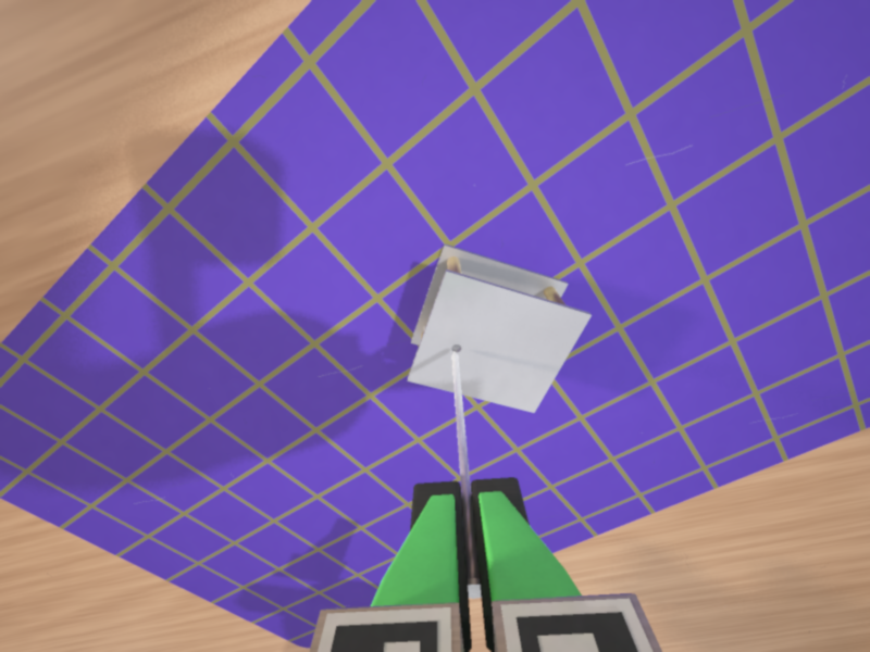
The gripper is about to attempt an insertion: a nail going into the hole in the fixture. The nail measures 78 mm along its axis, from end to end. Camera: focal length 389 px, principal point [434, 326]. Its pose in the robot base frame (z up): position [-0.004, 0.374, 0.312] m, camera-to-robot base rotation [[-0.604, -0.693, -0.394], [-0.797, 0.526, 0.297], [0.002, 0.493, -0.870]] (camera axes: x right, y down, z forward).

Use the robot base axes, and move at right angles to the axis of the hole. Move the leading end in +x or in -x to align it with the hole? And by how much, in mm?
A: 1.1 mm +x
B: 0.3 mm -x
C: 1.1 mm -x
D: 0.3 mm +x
C

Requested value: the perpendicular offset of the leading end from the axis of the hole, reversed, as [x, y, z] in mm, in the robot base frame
[-1.1, -0.2, 0.0]

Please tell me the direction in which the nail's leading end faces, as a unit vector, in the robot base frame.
[0.00, 0.00, -1.00]

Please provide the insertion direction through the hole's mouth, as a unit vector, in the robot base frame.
[0.00, 0.00, -1.00]
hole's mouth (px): [456, 348]
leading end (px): [454, 351]
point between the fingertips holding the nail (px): [466, 494]
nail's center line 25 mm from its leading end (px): [458, 397]
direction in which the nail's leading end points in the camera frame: [0.00, -0.49, 0.87]
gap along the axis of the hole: 3.0 mm
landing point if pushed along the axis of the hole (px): [454, 346]
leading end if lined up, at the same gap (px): [457, 353]
